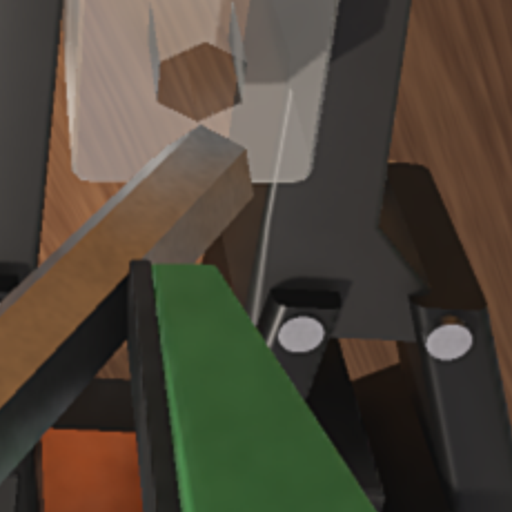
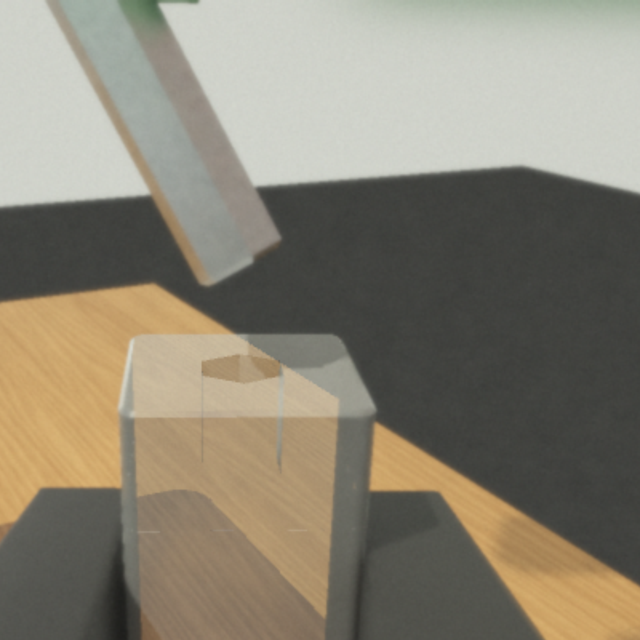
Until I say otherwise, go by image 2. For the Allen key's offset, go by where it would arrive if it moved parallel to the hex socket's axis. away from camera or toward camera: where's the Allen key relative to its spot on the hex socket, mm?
toward camera, 2 mm
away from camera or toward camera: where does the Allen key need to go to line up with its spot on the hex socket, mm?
away from camera, 2 mm
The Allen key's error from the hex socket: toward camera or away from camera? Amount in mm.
Toward camera, 2 mm.
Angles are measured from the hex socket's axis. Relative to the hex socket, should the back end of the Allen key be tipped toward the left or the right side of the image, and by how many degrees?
Toward the right side, 30 degrees
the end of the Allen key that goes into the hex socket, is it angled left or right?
right
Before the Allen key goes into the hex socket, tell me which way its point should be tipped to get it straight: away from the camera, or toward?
Away
